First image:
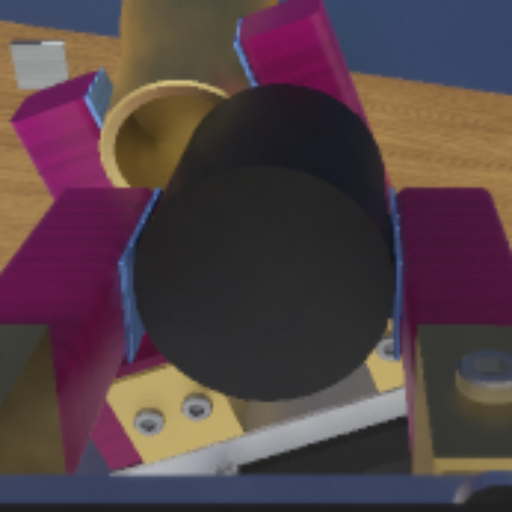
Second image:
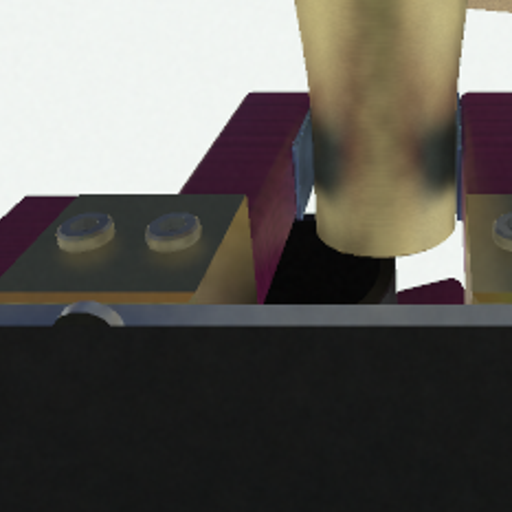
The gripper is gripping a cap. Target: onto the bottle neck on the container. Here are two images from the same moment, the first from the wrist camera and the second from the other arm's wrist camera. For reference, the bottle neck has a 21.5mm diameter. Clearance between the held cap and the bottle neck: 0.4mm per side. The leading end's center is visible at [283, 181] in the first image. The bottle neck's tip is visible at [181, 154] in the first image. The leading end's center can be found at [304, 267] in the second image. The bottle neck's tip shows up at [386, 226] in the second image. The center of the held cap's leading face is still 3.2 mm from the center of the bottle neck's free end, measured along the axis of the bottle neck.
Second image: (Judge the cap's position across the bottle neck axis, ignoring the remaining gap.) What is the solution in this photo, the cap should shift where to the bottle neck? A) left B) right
B

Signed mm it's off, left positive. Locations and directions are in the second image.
13 mm

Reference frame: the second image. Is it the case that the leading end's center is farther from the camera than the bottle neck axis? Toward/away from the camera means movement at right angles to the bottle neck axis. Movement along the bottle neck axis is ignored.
no

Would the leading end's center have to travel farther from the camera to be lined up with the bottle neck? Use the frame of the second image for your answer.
yes

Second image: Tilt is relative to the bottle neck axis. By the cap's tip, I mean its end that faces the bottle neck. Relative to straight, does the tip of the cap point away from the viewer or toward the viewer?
toward

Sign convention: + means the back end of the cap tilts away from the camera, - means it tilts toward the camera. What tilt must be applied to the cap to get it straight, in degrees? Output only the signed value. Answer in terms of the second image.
-13

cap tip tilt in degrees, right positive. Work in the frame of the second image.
-2
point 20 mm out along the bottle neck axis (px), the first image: [169, 246]
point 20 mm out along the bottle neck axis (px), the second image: [388, 341]
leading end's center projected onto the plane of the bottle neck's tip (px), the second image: [303, 247]
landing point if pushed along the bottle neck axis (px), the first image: [283, 168]
